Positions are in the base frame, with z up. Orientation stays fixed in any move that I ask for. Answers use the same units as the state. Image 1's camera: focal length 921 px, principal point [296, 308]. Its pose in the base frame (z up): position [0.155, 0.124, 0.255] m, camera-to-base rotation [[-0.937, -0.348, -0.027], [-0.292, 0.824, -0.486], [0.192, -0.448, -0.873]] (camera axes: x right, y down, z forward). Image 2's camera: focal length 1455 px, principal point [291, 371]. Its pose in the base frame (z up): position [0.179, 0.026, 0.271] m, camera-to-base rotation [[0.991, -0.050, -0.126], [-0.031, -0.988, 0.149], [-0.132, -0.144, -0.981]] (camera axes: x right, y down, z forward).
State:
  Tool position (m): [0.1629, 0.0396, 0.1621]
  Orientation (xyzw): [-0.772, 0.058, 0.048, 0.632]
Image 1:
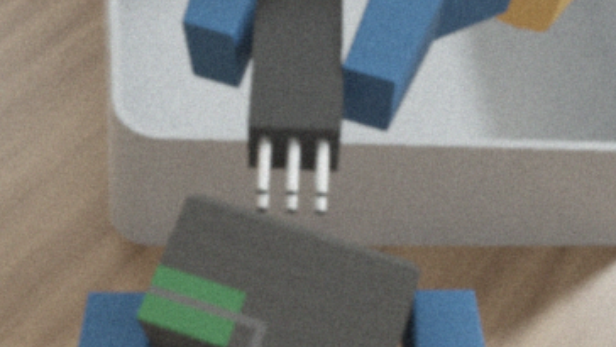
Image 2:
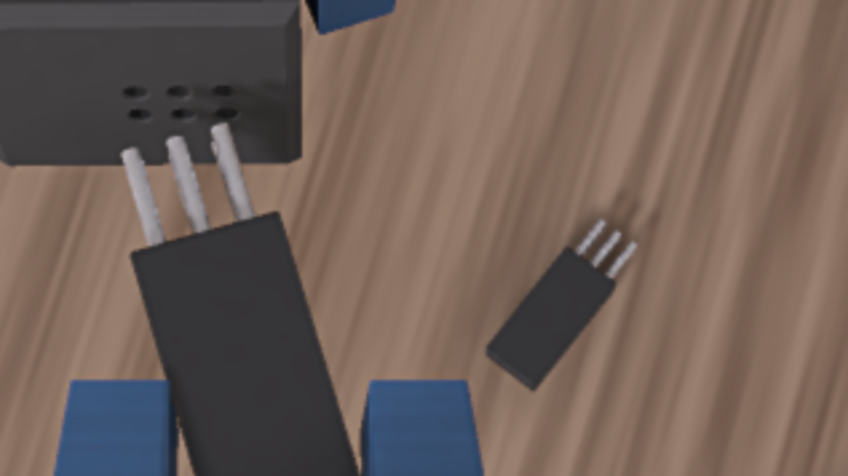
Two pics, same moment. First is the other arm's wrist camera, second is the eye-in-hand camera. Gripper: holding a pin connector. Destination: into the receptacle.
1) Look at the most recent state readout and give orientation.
[-0.772, 0.058, 0.048, 0.632]
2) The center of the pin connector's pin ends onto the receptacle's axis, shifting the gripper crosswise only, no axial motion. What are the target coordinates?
[0.1625, 0.0389, 0.1587]
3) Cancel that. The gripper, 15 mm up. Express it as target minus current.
[0.0000, 0.0000, 0.0150]
